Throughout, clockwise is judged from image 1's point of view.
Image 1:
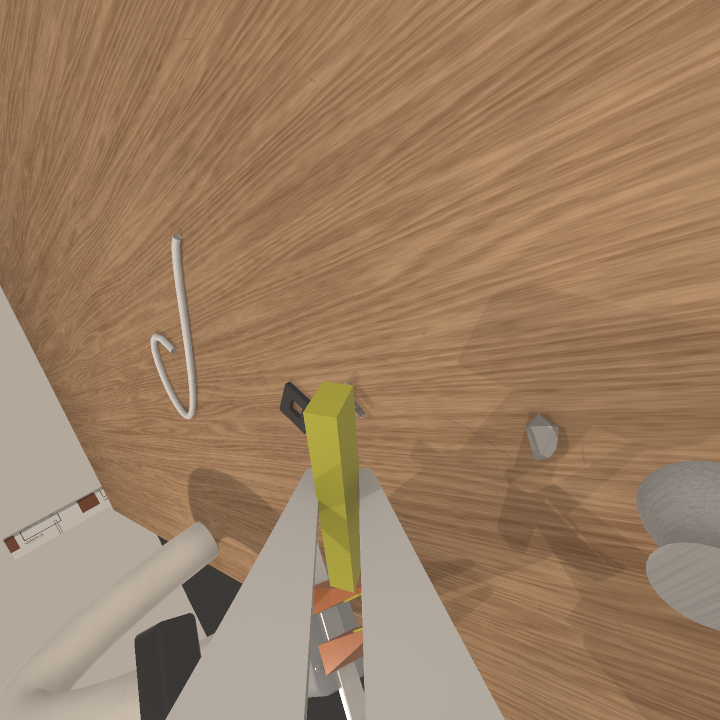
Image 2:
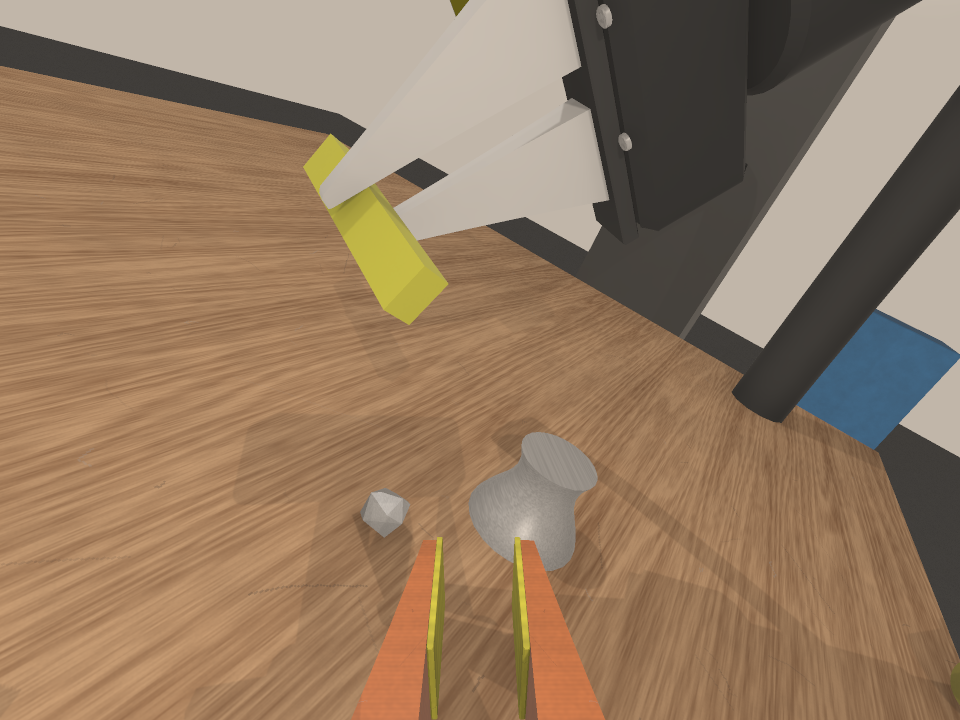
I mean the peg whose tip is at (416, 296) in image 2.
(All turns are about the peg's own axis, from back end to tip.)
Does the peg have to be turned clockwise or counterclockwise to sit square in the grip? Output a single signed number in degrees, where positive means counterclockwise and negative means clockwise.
18
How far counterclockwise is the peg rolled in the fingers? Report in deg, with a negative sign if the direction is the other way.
-18
